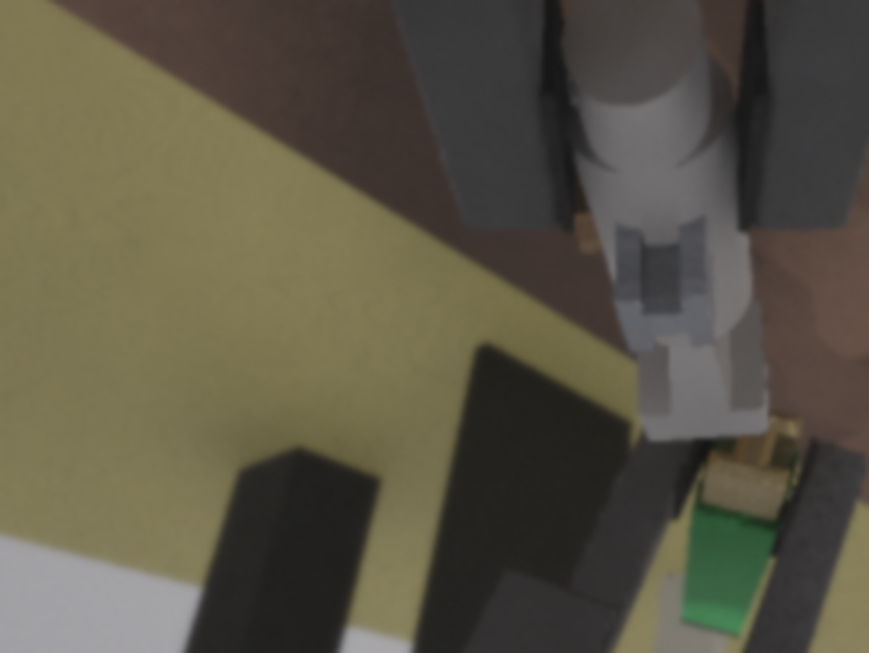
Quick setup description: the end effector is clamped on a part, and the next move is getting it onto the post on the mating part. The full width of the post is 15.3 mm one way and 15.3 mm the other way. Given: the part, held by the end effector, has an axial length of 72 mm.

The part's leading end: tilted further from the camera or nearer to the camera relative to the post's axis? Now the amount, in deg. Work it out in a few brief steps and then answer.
If it were straight, the part would be seen about 27° from end-on
It's seen about 29° from end-on
Its rear end leans 29 - 27 = 2° further from the camera, so its leading end points nearer to the camera
So: Nearer, 2 deg

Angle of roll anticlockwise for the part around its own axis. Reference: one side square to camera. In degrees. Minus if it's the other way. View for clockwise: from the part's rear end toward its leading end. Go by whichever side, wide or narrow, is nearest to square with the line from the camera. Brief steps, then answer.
Across its leading end, its midline runs from [646, 388] to [766, 379]
Square to the camera, that would run from [647, 396] to [764, 371]
So it's rolled about 9° clockwise
So: -9

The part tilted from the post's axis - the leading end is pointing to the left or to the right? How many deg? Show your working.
Leading end at [706, 384]
50 mm back along its center line: [663, 184]
If it were straight, that would be at [724, 197]
The difference has a component of 62.4 px to the left
At about 8.3 px/mm, that's 62.4 / 8.3 = 7.5 mm
Its rear end leans asin(7.5 / 50) = 9° that way, so its leading end points to the right
So: Right, 9 deg

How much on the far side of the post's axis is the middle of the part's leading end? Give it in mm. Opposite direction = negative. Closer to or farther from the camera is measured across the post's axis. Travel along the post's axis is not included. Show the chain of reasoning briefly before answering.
Leading end at [706, 384], post at [756, 439]
Gap along the axis ≈ 18.2 mm
Pushed straight on, it lands at [701, 427]
Its miss has a component of 3.3 px further from the camera
Scale that way ≈ 4.9 px/mm
Offset = 3.3 / 4.9 = 0.7 mm
So: 0.7

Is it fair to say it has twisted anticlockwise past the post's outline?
Yes
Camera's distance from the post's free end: 17.5 cm
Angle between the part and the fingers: 9 deg
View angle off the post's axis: 24 deg
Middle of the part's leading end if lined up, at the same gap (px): [766, 397]
